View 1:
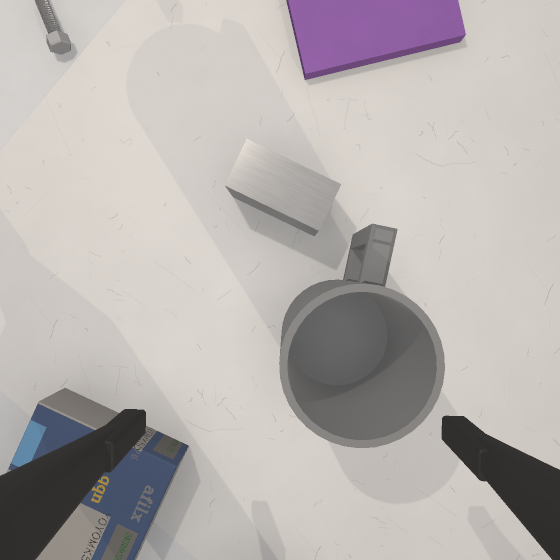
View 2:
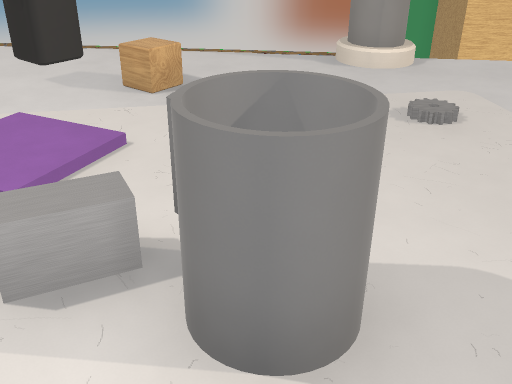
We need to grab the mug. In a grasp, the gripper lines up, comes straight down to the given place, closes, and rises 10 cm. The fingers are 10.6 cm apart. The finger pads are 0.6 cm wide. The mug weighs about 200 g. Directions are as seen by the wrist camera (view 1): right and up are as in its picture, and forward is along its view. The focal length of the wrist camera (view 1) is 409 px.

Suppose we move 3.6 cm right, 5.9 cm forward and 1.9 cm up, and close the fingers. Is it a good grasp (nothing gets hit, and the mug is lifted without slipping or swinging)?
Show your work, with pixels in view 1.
Open fingertips: [255, 344] and [466, 348]
Their height above the table: 6.0 cm
Way in: clear.
The fingers overlap it by 2.9 cm from their tips.
Width at the pads: 7.0 cm
Once gripped, the pads press on it head-on.
Weight: about 200 g
Center of mass: [347, 334], 0.3 cm horizontally from the middle of where it's gripped
The pads can hold that.
Answer: Yes.

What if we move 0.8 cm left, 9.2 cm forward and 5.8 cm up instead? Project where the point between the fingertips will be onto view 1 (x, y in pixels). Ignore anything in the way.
[273, 269]

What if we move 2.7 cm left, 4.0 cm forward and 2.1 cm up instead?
[232, 347]

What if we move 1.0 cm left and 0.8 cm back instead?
[265, 433]
